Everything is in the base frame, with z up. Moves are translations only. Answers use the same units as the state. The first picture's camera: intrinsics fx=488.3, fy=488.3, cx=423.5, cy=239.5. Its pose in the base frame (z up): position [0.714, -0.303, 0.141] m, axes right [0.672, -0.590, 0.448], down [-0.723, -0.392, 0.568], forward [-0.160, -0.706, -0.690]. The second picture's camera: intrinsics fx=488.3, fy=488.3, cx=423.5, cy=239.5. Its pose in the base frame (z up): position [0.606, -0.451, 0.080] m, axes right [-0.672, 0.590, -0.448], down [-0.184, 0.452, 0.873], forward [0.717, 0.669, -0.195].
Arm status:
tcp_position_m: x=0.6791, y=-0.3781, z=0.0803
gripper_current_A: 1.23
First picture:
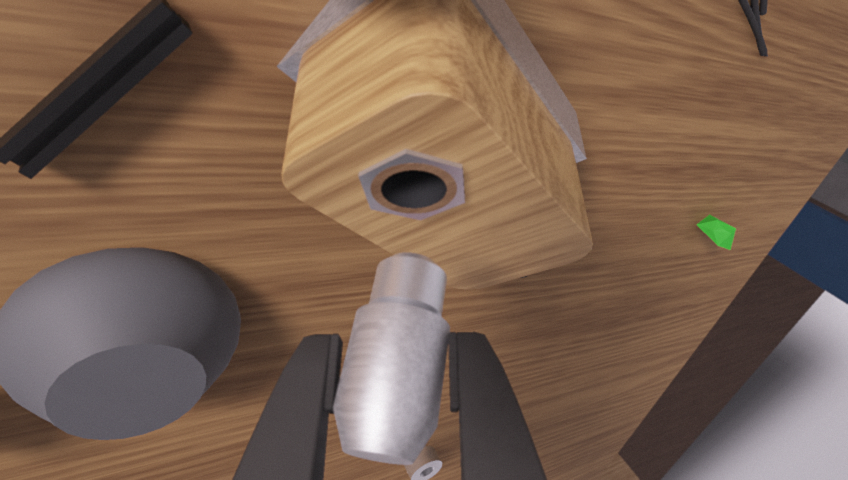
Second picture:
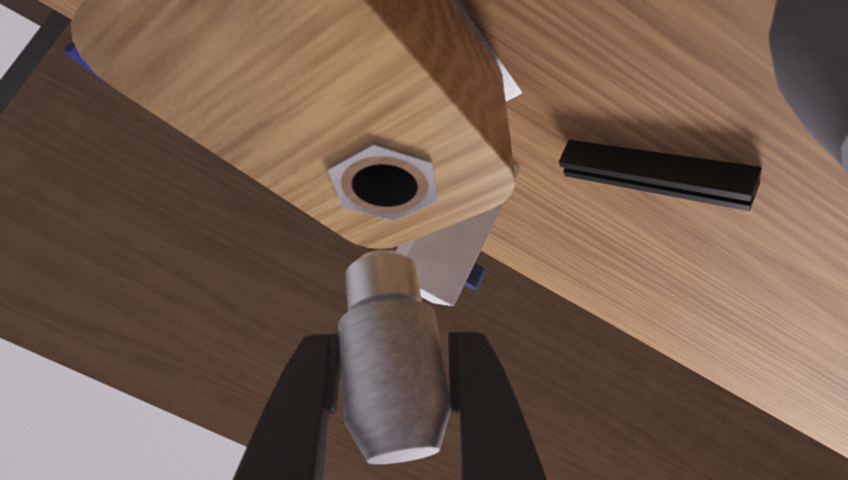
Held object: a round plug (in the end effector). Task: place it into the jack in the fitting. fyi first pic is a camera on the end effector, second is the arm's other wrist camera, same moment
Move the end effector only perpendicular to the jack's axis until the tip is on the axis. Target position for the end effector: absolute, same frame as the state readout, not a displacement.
x=0.6787, y=-0.3789, z=0.0800
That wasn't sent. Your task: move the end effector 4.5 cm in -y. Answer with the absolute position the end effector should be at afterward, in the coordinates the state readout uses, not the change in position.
x=0.6791, y=-0.4231, z=0.0803
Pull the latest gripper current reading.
1.23 A
